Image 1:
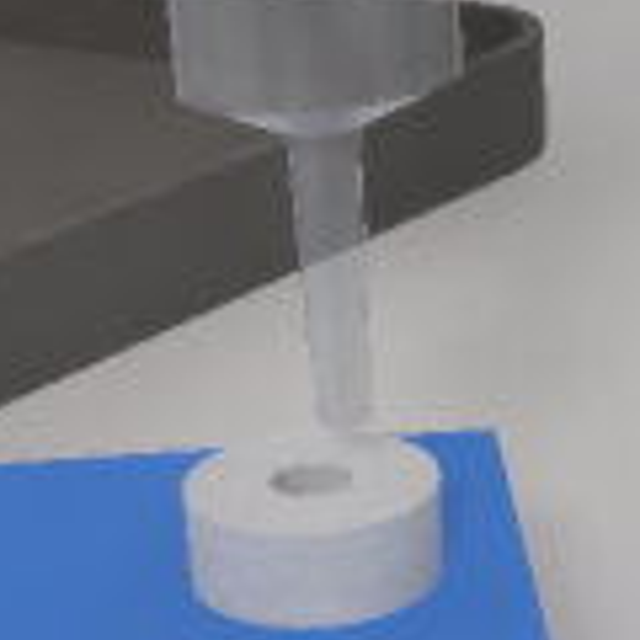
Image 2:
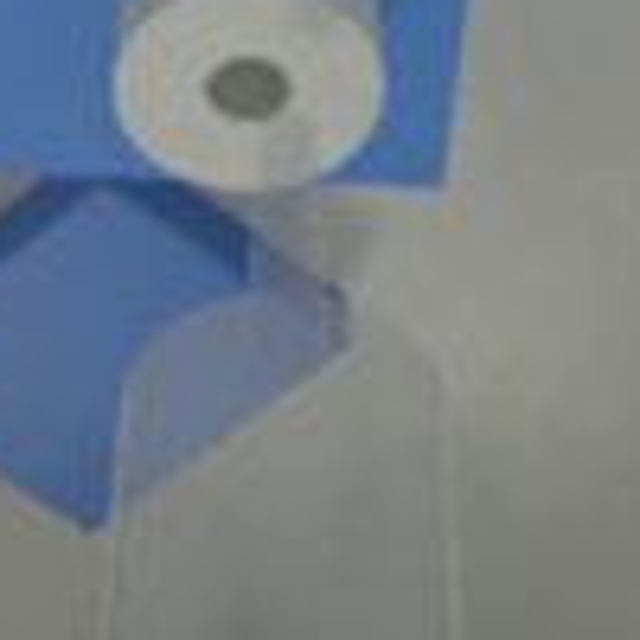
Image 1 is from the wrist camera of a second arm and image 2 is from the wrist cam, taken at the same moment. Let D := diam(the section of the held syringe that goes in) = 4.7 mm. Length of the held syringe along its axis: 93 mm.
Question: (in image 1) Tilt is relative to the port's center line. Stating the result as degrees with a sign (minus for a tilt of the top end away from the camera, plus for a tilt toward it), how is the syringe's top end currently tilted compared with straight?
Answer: -2°

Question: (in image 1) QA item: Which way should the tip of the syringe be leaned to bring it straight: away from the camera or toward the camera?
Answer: The tip should be leaned 2° away from the camera.

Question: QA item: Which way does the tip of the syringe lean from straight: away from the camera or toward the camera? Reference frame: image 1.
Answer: The tip leans 2° toward the camera.

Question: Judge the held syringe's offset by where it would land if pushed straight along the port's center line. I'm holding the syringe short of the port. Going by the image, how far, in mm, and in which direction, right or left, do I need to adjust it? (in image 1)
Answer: 3 mm, left

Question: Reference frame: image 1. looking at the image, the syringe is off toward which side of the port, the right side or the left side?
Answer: the right side
